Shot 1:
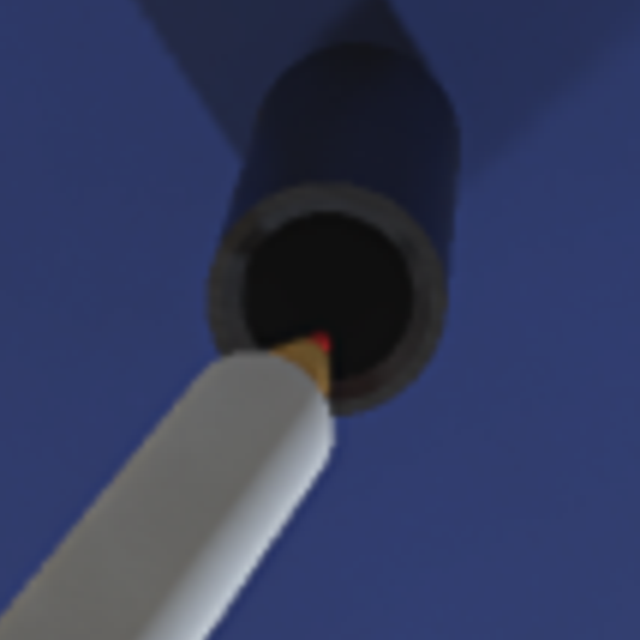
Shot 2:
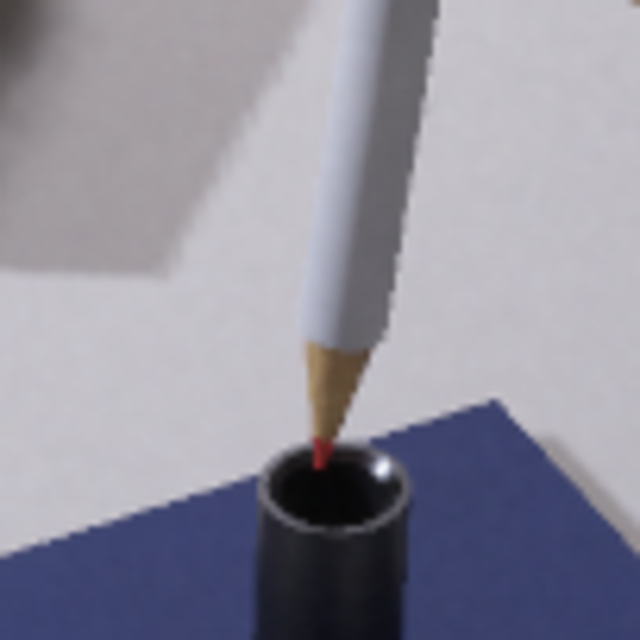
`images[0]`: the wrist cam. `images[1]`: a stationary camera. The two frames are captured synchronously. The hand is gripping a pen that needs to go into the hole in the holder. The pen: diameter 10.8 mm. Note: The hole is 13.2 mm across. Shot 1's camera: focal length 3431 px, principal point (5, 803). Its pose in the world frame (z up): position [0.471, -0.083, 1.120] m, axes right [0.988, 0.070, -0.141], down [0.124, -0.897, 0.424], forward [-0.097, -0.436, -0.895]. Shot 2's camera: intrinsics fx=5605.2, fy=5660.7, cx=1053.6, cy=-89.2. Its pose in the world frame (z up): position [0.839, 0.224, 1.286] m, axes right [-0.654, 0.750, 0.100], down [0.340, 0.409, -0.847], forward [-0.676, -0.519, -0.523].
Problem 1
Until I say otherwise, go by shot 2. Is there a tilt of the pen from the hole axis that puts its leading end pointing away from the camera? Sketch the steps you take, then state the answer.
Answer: Leading end at (319, 467)
50 mm back along its center line: (379, 90)
If it were straight, that would be at (333, 118)
The difference has a component of 36.2 px away from the camera
At about 4.89 px/mm, that's 36.2 / 4.89 = 7.4 mm
Its tail end leans asin(7.4 / 50) = 9° that way, so its leading end points toward the camera
Answer: no
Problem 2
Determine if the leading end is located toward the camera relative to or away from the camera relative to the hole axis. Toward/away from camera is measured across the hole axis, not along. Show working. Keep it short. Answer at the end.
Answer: Shot 2: leading end at (319, 467), hole at (334, 486)
Shot 1: leading end at (320, 341), hole at (326, 302)
Let g be the gap along the axis, d the offset away from shot 2's camera, and s the offset to the right in shot 2
s ≈ -1.9 mm
In shot 2 it looks 2.1 mm out along the axis: 0.79 g + 0.61 d = 2.1
In shot 1 it looks 0.2 mm across the axis (right is positive): -0.64 d - 0.77 s = 0.2
Solving: g = 1.1 mm, d = 2.0 mm
Answer: away
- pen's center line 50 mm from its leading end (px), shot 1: (132, 591)
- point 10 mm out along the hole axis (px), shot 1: (318, 343)
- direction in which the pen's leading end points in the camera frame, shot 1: [0.32, -0.43, 0.85]
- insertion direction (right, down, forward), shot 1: [0.14, -0.42, 0.89]
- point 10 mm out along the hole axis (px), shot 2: (337, 418)
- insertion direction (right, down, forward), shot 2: [-0.10, 0.85, 0.52]
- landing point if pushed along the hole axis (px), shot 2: (319, 475)
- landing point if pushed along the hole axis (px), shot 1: (321, 336)
